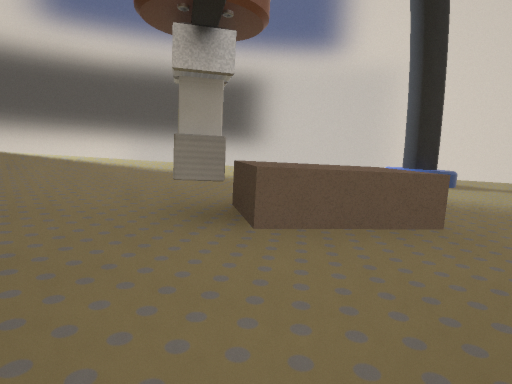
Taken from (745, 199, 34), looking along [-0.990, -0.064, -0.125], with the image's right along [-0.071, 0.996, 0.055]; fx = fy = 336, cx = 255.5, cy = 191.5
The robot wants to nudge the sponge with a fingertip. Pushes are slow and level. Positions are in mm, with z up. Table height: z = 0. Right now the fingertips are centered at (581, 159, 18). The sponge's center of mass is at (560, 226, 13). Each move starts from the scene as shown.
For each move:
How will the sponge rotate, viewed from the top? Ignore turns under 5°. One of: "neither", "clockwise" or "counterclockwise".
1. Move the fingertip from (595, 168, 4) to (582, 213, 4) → counterclockwise
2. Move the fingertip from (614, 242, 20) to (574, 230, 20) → neither
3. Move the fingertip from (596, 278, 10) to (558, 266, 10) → counterclockwise
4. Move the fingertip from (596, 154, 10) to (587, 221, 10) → counterclockwise
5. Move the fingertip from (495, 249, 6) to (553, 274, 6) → clockwise
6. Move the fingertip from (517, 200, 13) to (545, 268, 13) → clockwise
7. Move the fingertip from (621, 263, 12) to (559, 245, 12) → counterclockwise
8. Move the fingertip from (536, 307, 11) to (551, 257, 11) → neither
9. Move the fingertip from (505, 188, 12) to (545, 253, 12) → clockwise
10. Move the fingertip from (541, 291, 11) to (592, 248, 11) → clockwise
